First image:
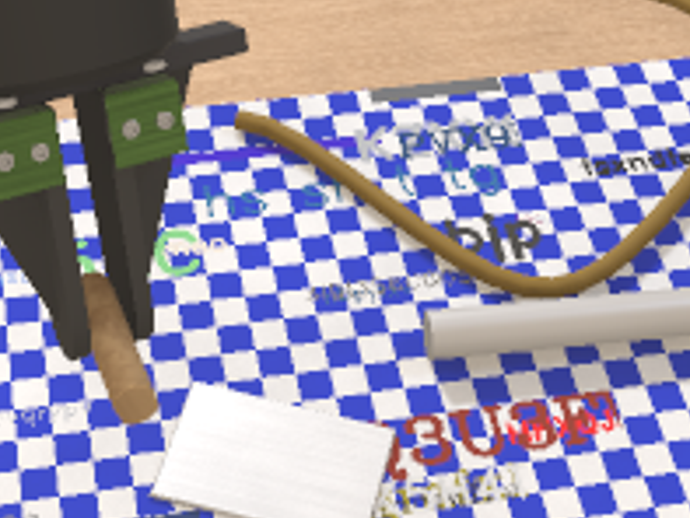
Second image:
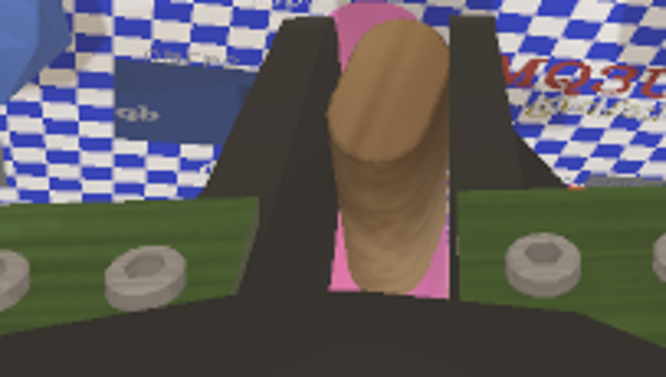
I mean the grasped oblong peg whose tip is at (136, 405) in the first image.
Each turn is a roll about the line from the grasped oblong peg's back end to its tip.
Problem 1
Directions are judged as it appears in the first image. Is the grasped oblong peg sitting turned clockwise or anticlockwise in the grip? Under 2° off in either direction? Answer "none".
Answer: Anticlockwise
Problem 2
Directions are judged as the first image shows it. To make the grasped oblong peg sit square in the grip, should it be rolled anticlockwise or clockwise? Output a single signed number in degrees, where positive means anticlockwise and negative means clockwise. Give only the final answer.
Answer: -20
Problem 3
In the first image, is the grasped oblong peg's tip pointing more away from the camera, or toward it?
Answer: Toward
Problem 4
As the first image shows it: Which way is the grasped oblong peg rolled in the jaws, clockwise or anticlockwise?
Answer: Anticlockwise
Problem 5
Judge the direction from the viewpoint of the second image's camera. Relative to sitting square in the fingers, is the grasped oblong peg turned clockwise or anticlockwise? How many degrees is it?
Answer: 20° clockwise
